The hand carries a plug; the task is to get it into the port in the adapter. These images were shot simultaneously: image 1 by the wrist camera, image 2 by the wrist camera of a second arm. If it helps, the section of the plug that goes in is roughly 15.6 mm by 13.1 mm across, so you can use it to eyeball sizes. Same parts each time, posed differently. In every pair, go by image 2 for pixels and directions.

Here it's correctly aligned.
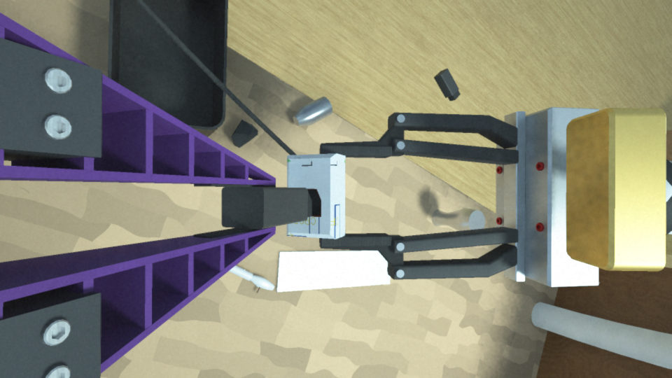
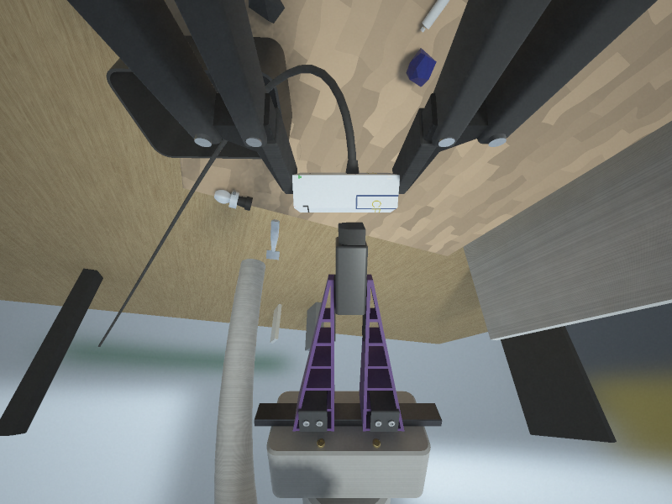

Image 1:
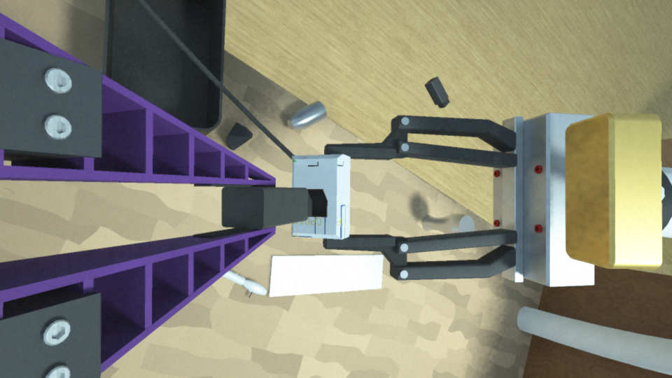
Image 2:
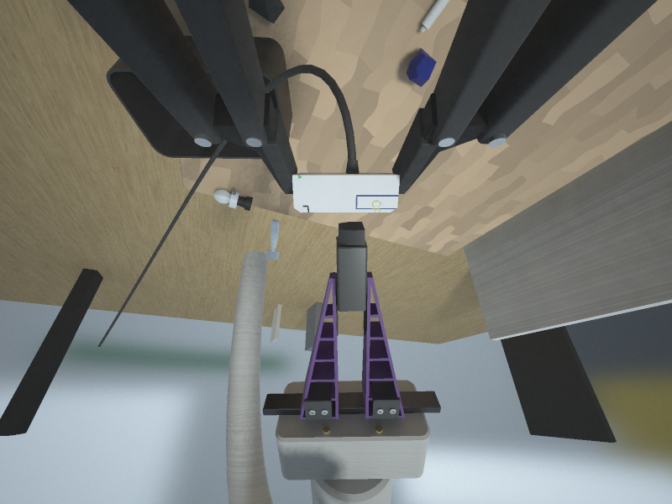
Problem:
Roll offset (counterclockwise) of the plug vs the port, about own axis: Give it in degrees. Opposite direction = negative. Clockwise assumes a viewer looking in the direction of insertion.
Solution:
0
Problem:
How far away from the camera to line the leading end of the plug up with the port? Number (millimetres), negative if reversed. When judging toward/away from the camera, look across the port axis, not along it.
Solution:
-3.4
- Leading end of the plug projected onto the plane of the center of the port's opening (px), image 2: [351, 206]
